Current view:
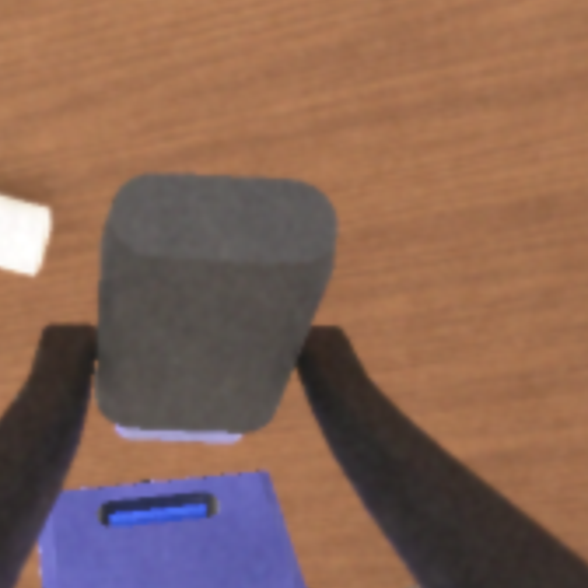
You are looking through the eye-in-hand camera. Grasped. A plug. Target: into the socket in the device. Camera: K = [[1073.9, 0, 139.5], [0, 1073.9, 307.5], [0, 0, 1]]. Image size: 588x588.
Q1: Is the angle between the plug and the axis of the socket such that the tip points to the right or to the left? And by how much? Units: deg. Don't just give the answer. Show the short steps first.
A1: Tip at [179, 425]
50 mm back along its center line: [222, 228]
If it were straight, that would be at [191, 99]
The difference has a component of 31.1 px to the right
At about 9.4 px/mm, that's 31.1 / 9.4 = 3.3 mm
Its rear end leans asin(3.3 / 50) = 4° that way, so its tip points to the left
So: left, 4 degrees

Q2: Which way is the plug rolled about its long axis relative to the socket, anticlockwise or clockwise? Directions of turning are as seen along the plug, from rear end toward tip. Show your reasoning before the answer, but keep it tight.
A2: Across its tip, its midline runs from [115, 422] to [243, 427]
Matched to the socket, that would run from [115, 431] to [242, 418]
So it's rolled about 9° clockwise
So: clockwise

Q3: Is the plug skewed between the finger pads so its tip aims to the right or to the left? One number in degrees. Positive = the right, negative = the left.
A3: -3

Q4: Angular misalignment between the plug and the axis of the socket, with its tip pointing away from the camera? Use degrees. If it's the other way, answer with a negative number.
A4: 24

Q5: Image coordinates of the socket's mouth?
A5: [158, 509]

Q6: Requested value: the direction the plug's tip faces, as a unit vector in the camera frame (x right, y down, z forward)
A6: [-0.05, 0.49, 0.87]

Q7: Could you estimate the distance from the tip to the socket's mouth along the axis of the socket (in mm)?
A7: 18.8 mm

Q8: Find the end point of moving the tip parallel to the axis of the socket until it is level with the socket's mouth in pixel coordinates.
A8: [176, 516]
